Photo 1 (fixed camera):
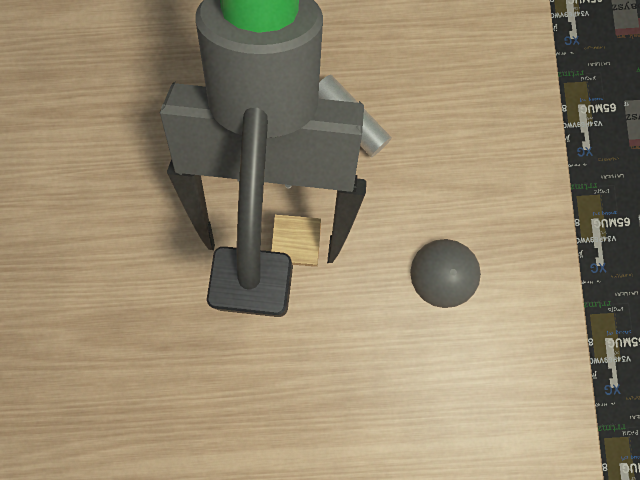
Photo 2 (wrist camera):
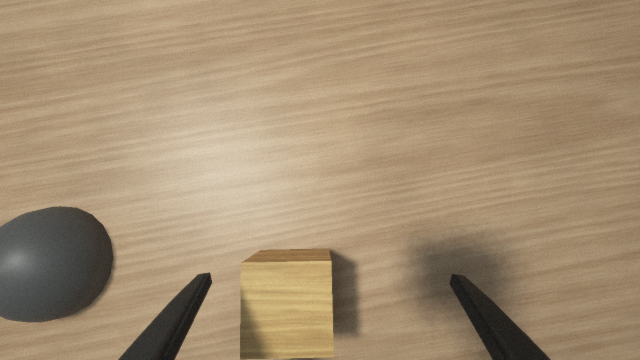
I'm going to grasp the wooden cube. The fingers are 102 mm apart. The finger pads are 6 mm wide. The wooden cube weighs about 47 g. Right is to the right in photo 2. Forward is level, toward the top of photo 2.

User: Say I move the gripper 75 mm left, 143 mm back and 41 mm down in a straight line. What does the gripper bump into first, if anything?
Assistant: Nothing
